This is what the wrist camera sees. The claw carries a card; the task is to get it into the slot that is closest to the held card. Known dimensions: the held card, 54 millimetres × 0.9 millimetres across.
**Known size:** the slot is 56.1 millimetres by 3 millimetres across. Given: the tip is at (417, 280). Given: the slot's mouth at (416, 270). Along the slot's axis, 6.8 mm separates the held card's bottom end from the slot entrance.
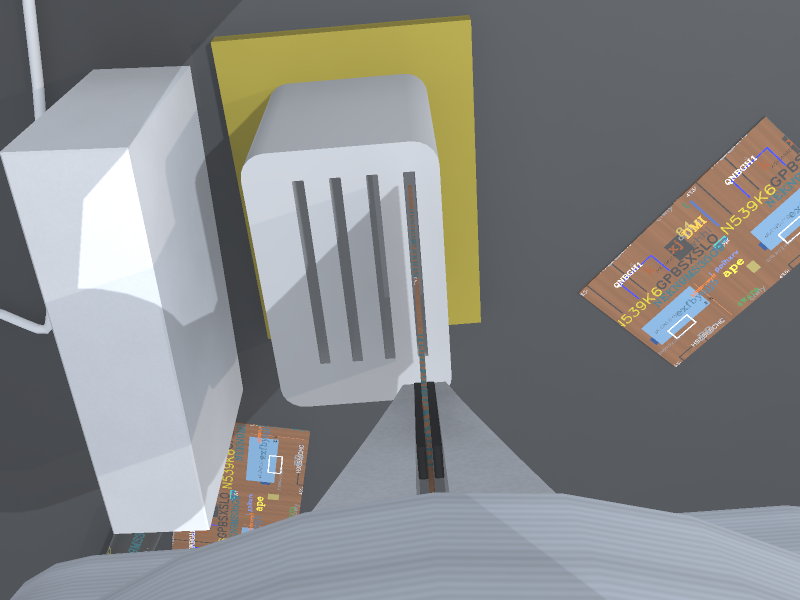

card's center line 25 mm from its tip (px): (421, 333)
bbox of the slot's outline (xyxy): [402, 171, 428, 356]
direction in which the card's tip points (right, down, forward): [-0.02, -0.51, 0.86]
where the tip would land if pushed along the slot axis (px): (416, 268)
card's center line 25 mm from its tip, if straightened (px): (421, 333)
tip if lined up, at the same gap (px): (417, 282)
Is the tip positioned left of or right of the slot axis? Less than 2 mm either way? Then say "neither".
neither
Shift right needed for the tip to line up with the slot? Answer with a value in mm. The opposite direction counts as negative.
0
